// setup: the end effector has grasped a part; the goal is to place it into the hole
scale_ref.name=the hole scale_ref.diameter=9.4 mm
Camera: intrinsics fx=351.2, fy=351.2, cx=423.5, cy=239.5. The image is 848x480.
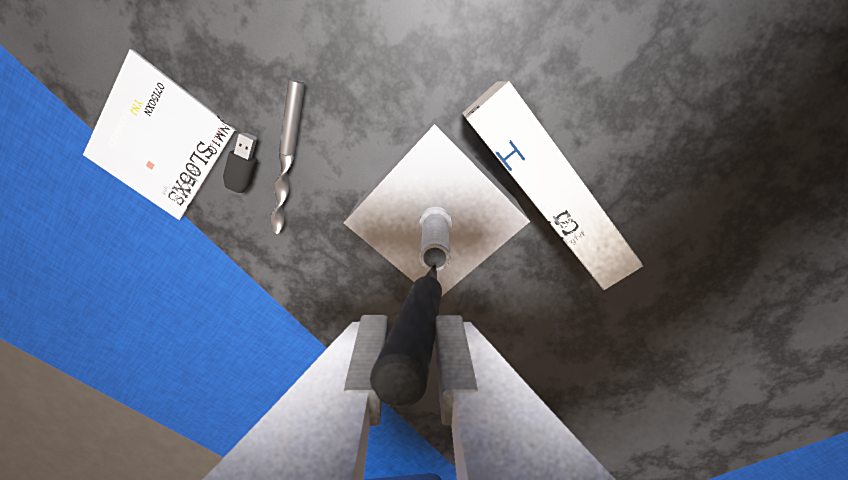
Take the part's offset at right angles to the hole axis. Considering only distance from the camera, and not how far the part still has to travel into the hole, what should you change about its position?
Move it closer to the camera
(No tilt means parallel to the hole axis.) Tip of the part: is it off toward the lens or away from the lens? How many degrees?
Away from the lens, 16°
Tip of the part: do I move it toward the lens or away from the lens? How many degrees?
Toward the lens, 16°
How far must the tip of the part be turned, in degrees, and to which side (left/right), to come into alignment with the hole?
4 degrees, left
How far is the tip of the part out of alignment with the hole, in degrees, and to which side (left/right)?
4 degrees, right
